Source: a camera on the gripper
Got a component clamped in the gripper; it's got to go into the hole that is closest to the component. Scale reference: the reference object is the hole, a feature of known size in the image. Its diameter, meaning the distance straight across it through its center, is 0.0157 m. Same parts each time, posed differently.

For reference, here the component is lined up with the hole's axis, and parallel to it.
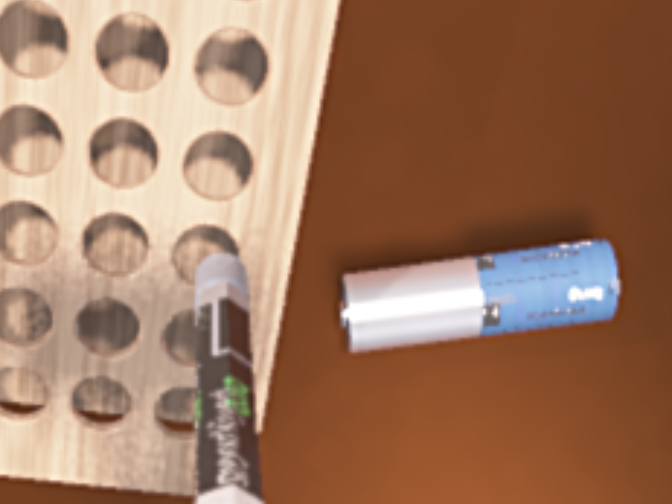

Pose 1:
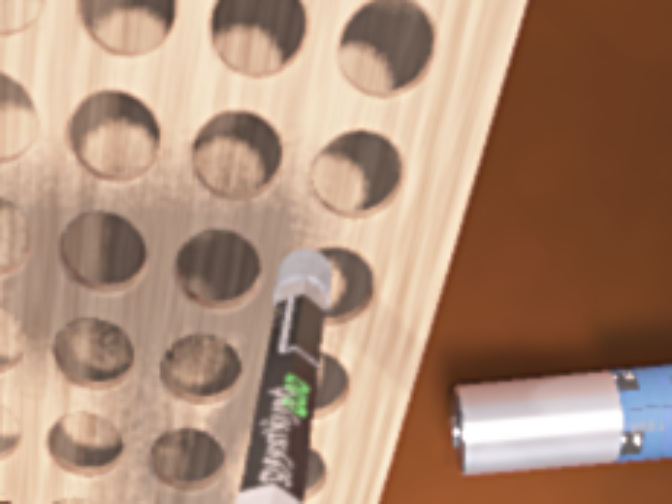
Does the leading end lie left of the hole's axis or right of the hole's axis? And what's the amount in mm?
left, 4.4 mm

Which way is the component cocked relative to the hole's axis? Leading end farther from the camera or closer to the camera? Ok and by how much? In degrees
farther, 2°

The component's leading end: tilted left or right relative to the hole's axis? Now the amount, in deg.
right, 6°

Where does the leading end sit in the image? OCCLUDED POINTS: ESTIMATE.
(305, 272)

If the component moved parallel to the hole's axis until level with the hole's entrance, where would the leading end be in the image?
(305, 263)

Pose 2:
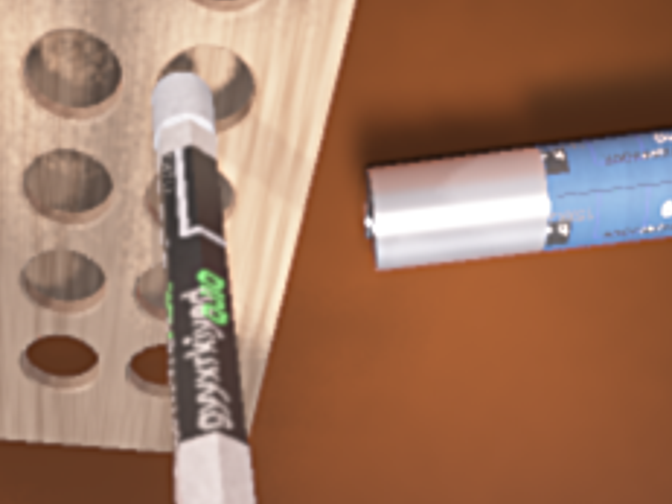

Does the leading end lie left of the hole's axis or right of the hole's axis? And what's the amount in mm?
left, 4.1 mm

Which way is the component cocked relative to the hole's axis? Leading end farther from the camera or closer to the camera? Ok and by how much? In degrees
0°

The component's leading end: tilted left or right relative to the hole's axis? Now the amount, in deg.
left, 3°

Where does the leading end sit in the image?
(181, 96)

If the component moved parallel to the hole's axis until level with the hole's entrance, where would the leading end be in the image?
(181, 94)
